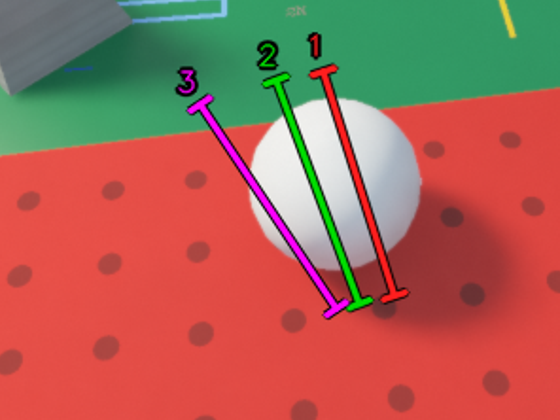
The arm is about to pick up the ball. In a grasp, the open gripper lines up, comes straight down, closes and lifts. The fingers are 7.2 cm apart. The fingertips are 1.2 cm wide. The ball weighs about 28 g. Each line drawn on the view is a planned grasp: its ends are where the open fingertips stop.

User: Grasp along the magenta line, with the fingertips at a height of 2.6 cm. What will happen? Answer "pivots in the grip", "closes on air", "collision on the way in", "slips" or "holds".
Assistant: slips
